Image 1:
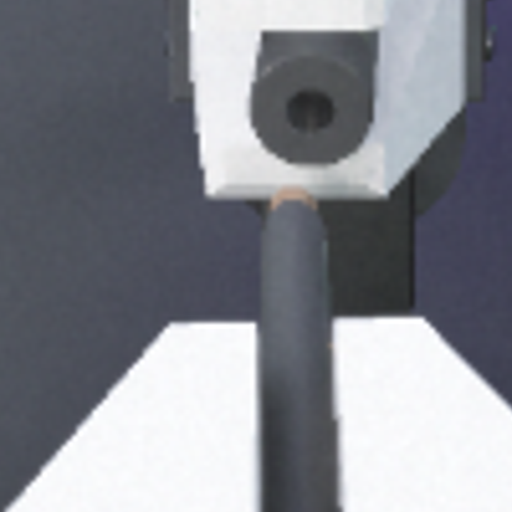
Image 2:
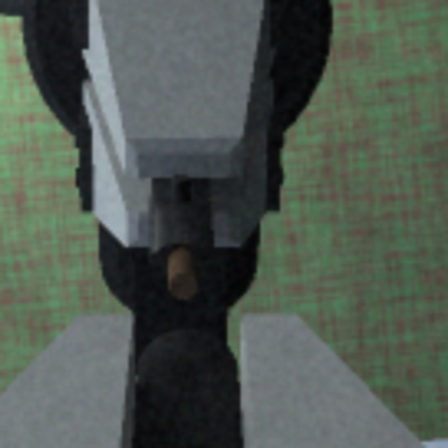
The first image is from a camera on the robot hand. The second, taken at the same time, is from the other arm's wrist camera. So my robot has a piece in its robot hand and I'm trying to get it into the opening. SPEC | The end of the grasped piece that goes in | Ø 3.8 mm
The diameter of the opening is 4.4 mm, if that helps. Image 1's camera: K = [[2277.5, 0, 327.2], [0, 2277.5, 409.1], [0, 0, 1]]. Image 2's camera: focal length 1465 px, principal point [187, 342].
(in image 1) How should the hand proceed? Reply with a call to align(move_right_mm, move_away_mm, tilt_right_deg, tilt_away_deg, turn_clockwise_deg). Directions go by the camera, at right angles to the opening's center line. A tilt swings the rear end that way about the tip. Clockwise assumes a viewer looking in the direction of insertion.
align(0.5, 0.5, -4, 1, 0)
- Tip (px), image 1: [292, 205]
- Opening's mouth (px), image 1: [310, 111]
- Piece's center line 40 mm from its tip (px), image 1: [299, 450]
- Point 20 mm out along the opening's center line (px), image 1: [298, 206]
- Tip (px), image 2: [183, 286]
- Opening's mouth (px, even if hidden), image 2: [187, 372]
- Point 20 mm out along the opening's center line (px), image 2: [187, 293]
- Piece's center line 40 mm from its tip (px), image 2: [180, 185]
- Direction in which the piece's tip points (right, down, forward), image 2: [0.01, 0.42, -0.91]
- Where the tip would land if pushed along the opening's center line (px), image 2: [182, 369]
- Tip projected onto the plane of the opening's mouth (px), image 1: [306, 106]
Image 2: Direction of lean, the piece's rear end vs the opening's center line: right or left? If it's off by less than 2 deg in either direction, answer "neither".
neither
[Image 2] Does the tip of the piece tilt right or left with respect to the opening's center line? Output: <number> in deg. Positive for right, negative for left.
1
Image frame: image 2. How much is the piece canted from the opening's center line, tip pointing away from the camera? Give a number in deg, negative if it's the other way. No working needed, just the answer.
-4
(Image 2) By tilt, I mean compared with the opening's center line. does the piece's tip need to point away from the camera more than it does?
yes
